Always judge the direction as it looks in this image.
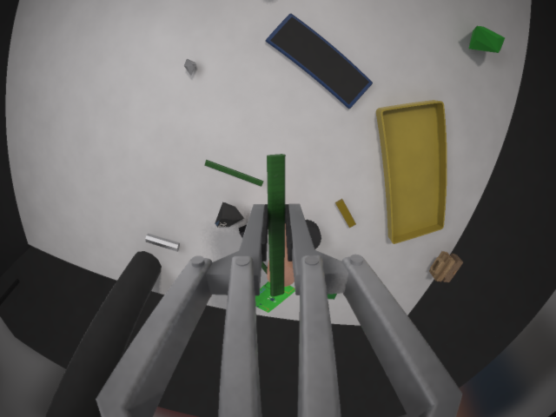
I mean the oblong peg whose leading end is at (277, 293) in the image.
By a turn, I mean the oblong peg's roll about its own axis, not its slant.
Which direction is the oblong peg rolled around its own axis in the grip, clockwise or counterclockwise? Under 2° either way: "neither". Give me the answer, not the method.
Counterclockwise
